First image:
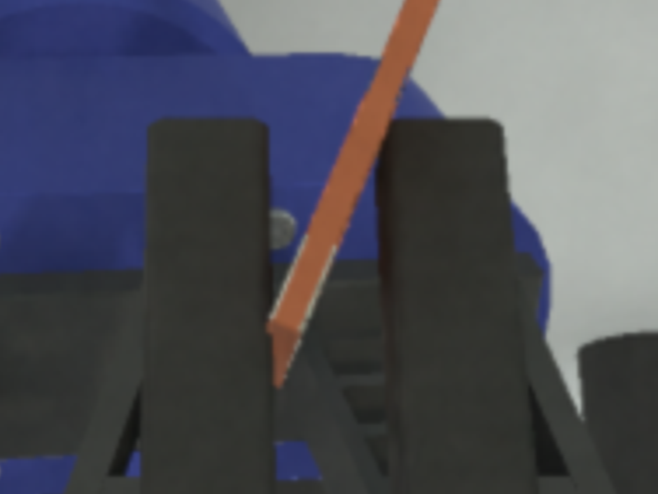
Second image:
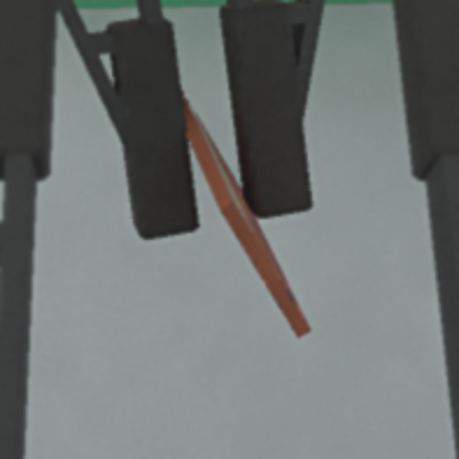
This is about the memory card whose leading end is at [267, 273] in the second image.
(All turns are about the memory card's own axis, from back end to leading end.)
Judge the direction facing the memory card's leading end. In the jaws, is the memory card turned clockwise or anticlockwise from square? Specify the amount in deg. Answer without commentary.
23 degrees anticlockwise
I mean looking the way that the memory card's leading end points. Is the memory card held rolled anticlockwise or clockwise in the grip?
clockwise
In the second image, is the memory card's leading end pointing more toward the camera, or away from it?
toward
